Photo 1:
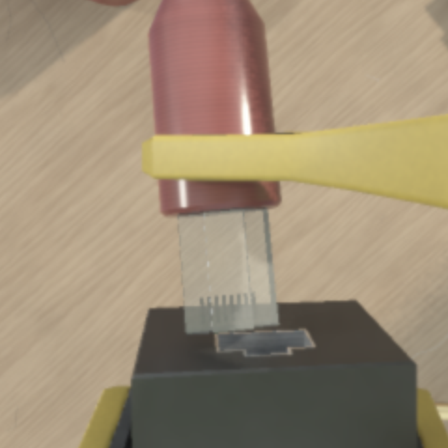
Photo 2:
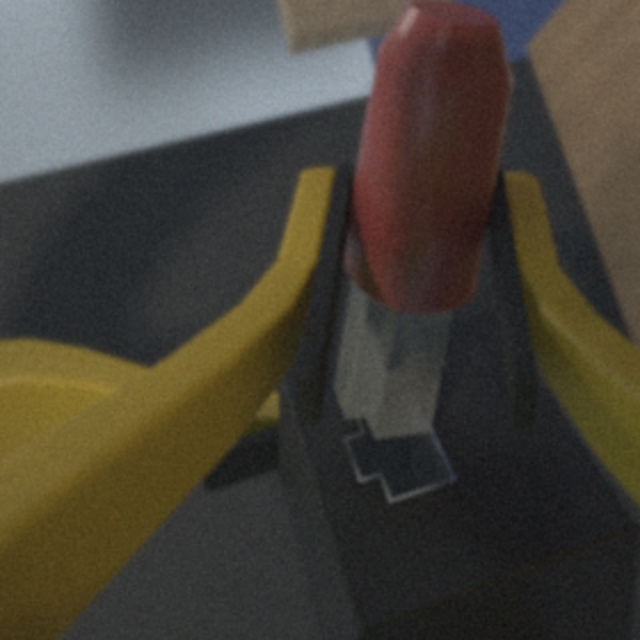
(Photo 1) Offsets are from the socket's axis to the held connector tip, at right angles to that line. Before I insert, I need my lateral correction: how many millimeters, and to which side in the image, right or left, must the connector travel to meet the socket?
4.2 mm, right
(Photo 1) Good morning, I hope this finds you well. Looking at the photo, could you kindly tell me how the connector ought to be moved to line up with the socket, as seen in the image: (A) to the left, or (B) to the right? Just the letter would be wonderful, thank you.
B
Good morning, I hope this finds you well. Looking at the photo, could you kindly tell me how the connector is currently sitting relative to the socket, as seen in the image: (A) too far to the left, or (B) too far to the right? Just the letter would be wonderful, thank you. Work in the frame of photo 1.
A
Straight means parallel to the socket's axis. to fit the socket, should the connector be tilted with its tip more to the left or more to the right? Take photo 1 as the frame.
left
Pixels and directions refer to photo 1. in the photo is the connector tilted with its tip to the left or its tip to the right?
right
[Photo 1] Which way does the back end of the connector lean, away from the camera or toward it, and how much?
Away from the camera, 11 degrees.
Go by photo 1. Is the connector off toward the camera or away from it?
toward
